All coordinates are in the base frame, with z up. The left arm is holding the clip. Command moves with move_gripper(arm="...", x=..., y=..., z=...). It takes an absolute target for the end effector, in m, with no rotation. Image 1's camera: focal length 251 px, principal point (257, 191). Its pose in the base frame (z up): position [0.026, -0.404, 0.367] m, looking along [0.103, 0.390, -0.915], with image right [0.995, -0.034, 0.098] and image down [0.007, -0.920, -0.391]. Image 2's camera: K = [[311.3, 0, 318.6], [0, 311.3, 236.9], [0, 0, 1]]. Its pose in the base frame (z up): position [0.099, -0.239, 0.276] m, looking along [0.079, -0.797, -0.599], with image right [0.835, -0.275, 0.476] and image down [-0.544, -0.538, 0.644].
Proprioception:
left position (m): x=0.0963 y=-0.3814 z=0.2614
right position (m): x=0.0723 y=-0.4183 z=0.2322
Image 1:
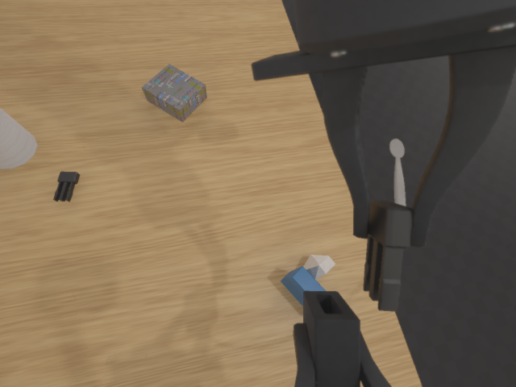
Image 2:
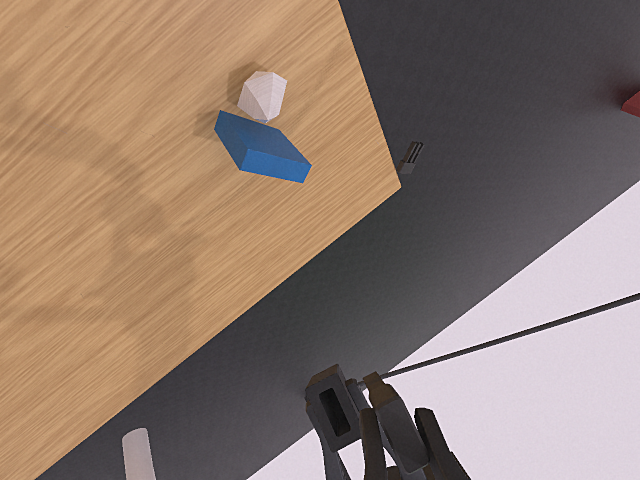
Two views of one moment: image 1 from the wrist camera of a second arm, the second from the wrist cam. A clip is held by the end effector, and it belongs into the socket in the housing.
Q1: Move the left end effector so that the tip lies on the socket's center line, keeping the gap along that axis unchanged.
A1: move_gripper(arm="left", x=0.0736, y=-0.3800, z=0.2581)
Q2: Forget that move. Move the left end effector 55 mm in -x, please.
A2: move_gripper(arm="left", x=0.0413, y=-0.3814, z=0.2614)
